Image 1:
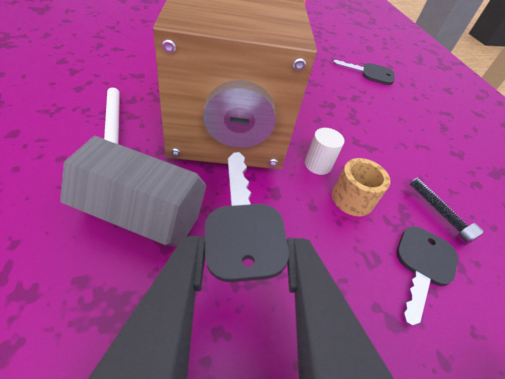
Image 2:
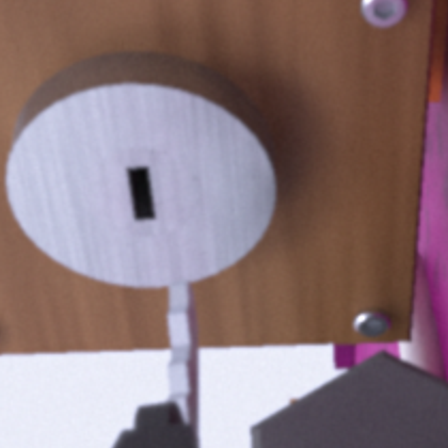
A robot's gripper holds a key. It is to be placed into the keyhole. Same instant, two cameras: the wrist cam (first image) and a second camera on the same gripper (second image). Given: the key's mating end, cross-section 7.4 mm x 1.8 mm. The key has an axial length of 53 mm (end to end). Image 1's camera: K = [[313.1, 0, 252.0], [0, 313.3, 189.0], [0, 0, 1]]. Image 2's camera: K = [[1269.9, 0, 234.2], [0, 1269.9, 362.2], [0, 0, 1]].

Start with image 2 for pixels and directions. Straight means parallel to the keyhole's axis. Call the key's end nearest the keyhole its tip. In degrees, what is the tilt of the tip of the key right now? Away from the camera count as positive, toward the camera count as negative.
+7°
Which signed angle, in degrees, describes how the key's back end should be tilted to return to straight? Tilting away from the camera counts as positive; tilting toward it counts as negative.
+7°
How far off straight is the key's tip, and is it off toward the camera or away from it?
7°, away from the camera
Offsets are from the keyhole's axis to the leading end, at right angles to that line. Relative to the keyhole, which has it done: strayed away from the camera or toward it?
toward
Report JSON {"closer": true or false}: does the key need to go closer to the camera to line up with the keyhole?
{"closer": false}
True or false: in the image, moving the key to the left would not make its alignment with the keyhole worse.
True
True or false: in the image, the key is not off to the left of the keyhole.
True
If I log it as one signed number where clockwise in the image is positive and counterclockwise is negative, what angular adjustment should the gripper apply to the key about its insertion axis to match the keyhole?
6°
